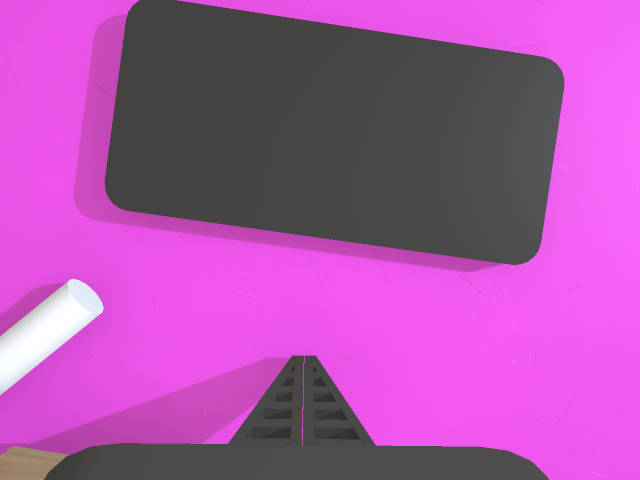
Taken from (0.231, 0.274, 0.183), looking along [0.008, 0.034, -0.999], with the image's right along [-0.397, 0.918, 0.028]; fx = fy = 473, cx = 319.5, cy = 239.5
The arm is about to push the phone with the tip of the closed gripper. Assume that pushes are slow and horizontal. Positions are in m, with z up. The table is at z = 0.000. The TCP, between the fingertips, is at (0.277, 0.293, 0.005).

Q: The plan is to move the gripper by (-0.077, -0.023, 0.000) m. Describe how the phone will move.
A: It slides along with almost no turn.

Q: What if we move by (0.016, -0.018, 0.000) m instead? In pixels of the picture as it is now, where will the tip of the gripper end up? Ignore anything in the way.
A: (244, 382)

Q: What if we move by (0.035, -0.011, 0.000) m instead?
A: (240, 435)

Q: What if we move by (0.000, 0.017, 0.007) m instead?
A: (347, 386)
